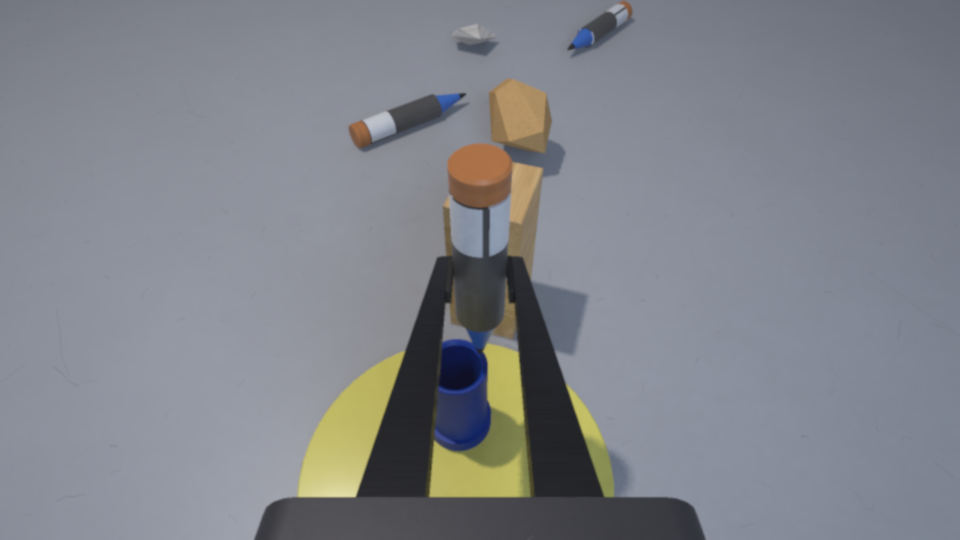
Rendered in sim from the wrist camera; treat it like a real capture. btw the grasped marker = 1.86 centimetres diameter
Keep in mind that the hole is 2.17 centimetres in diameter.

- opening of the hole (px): (455, 365)
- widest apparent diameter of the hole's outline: 52 px
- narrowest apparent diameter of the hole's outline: 45 px
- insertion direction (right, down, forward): [0.00, 0.65, 0.76]
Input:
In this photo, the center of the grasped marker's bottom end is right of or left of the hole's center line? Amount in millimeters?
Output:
right, 10 mm
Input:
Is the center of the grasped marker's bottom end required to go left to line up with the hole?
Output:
yes
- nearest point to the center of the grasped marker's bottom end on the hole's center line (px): (455, 363)
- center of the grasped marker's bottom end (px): (480, 352)
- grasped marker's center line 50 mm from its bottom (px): (480, 276)
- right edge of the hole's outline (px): (481, 364)
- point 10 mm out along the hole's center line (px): (455, 352)
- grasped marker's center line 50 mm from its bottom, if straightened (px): (480, 276)
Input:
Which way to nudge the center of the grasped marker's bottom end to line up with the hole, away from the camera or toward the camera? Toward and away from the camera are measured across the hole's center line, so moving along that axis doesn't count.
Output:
toward
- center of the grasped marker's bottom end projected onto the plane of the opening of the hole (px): (480, 354)
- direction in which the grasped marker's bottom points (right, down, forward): [0.00, 0.65, 0.76]
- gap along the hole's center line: 2 mm
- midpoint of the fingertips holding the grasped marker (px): (480, 261)
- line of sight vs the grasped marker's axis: 32.2°
